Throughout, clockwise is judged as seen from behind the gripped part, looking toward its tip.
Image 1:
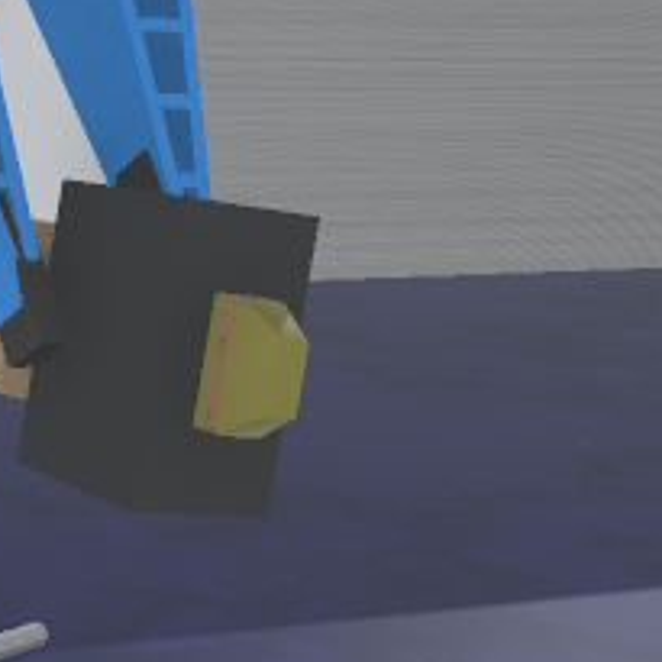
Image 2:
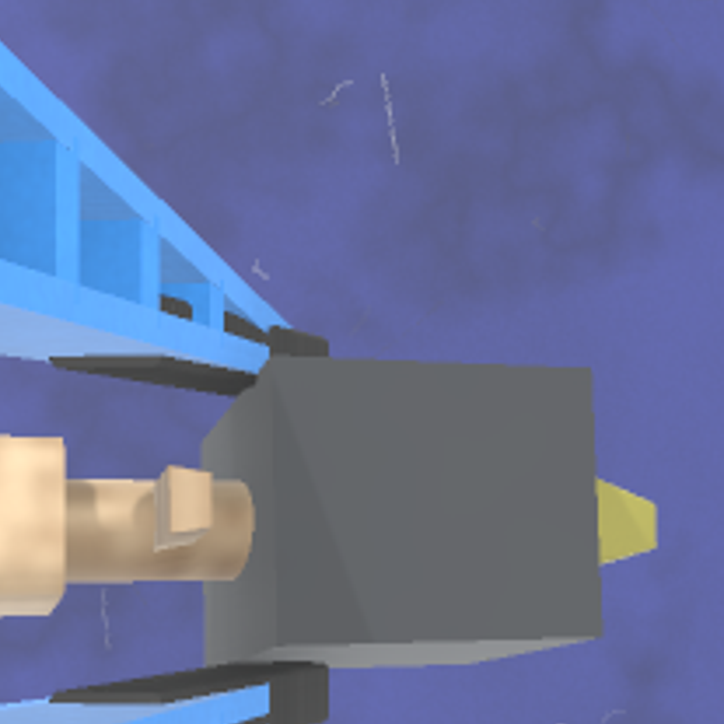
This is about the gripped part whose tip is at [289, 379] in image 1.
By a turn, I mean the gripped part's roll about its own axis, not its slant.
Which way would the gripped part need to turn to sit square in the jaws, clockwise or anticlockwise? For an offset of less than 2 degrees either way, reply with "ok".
Clockwise

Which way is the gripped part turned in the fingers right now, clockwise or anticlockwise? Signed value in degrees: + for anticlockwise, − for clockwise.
7
